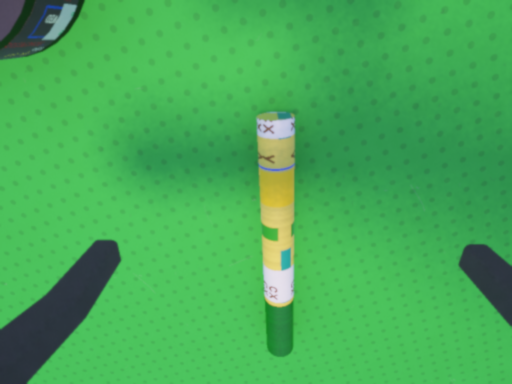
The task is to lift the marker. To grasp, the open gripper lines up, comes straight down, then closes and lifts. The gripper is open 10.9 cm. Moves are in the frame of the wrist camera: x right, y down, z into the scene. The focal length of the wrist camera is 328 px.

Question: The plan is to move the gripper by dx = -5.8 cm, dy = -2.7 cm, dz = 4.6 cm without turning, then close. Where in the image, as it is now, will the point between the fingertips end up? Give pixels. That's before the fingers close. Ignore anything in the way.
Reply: [153, 176]

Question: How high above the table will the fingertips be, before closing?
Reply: 0.9 cm

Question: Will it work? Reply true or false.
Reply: false
